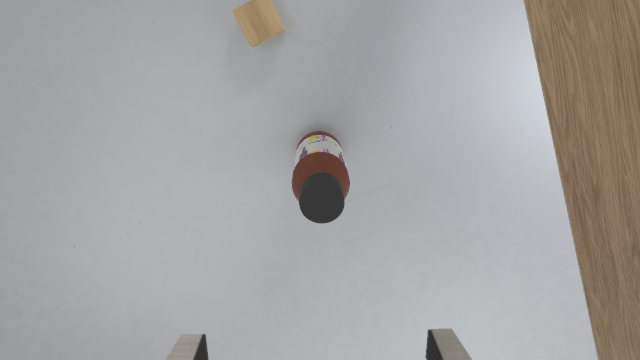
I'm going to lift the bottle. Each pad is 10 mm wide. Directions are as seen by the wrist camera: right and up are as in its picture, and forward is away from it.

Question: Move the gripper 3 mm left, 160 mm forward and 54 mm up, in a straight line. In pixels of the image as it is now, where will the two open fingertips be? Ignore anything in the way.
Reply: (266, 172) and (361, 170)

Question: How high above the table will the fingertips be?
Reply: 84 mm

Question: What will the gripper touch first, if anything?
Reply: Nothing

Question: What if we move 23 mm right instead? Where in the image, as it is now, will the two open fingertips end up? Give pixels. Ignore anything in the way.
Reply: (288, 348) and (506, 343)

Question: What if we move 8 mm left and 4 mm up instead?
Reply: (178, 333) and (398, 329)

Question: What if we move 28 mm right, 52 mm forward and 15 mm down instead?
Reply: (308, 332) and (461, 329)

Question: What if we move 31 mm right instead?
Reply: (315, 348) and (533, 343)

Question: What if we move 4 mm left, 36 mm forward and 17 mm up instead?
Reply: (222, 264) and (391, 260)

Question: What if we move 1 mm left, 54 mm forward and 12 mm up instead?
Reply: (238, 267) and (390, 264)
